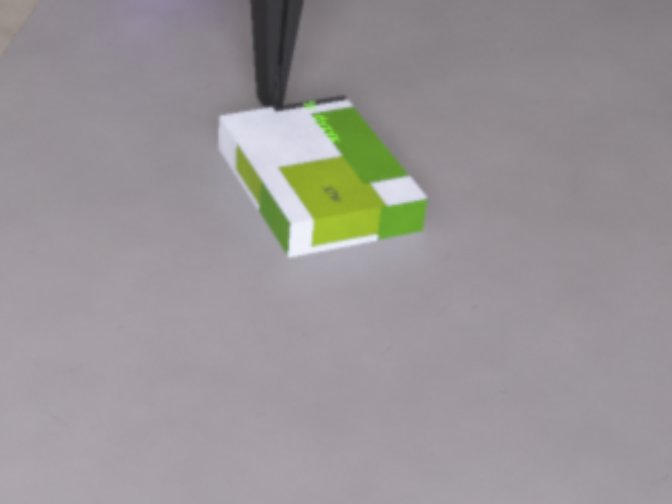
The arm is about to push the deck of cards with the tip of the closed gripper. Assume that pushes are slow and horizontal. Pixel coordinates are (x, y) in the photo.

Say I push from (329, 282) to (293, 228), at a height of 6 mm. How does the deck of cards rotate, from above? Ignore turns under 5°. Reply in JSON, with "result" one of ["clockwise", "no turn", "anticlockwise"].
{"result": "clockwise"}
